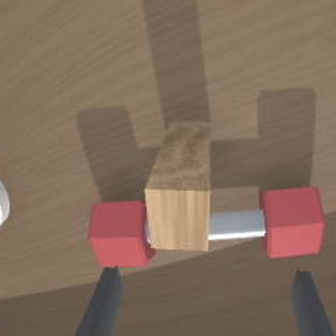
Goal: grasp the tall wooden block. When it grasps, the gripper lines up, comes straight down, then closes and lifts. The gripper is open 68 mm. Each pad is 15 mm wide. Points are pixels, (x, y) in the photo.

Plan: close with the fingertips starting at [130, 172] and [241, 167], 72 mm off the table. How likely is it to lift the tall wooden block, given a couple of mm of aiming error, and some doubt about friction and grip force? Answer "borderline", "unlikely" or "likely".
likely
